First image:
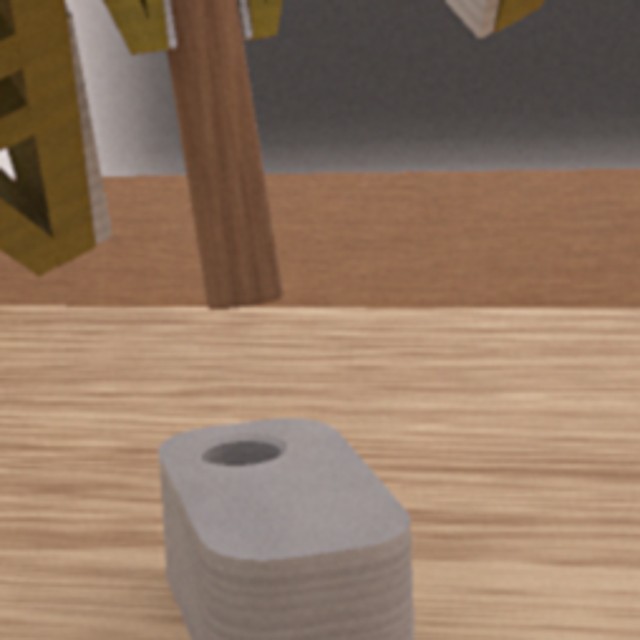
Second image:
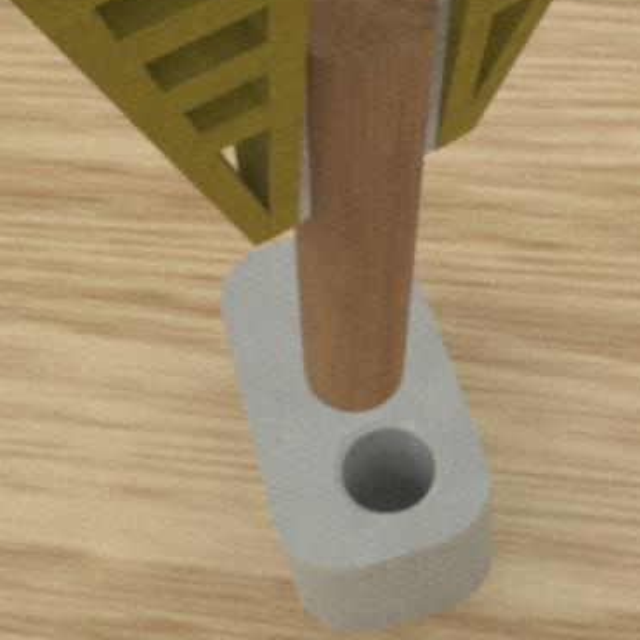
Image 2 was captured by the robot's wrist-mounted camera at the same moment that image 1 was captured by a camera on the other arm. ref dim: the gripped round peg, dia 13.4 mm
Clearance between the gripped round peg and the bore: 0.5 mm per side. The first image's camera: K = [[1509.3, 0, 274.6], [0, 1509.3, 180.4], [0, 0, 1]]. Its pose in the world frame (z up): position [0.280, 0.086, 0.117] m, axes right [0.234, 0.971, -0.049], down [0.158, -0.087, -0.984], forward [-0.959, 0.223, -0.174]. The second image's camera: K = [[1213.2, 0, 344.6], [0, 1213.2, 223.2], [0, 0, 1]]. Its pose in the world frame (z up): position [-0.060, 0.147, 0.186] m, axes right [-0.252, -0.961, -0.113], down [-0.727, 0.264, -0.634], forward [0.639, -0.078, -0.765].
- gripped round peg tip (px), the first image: [245, 302]
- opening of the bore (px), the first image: [241, 449]
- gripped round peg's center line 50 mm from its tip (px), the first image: [200, 18]
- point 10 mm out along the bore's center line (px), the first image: [238, 395]
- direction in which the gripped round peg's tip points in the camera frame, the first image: [0.16, 0.99, 0.04]
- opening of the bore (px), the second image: [387, 466]
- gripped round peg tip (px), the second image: [353, 366]
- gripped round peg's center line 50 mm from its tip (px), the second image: [356, 144]
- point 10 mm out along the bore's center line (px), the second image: [381, 432]
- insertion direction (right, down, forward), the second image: [0.11, 0.63, 0.77]
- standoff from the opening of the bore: 27.0 mm
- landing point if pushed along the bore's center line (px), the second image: [372, 464]
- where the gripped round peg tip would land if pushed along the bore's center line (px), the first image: [253, 449]

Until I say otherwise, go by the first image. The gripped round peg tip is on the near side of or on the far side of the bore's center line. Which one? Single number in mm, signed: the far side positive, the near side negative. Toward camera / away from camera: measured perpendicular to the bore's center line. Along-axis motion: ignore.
-0.6

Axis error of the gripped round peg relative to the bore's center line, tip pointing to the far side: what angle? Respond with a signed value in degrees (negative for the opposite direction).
-8

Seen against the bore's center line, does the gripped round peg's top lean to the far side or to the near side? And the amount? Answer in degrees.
far side, 8°

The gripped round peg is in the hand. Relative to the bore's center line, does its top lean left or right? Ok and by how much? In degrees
left, 6°

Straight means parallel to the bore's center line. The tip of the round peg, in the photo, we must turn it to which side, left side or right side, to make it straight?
left

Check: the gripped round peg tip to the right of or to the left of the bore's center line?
right

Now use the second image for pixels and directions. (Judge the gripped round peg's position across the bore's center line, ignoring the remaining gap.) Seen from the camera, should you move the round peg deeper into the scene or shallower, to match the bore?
Shallower
